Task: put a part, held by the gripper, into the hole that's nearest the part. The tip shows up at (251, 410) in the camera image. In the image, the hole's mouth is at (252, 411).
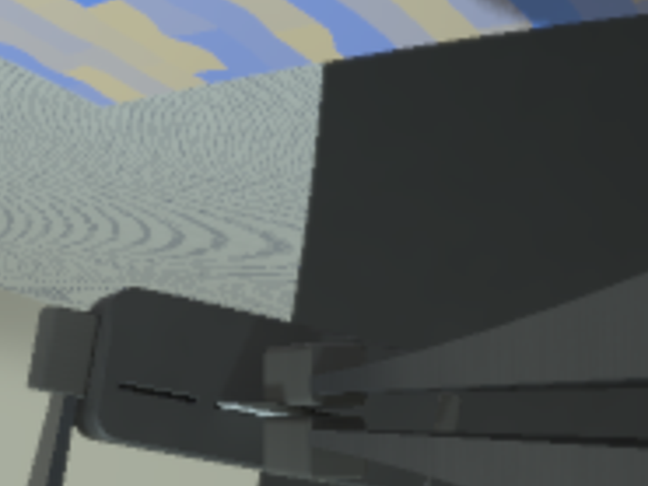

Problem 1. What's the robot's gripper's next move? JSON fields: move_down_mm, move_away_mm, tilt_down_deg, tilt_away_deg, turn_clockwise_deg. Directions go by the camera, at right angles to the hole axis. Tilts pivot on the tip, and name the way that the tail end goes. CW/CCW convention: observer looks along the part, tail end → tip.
{"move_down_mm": 0.1, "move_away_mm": 0.2, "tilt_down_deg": 0, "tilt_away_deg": 0, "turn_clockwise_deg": 0}
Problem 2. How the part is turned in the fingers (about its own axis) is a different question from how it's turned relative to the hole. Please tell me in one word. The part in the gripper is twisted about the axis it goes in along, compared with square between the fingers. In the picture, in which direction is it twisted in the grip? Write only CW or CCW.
CW
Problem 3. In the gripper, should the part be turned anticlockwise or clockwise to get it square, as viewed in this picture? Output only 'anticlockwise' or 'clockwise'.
anticlockwise
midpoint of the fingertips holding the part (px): (292, 411)
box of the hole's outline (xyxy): [215, 401, 287, 421]
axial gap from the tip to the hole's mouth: 0.2 mm
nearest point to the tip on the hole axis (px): (252, 411)
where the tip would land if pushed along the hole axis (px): (251, 410)
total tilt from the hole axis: 0 degrees
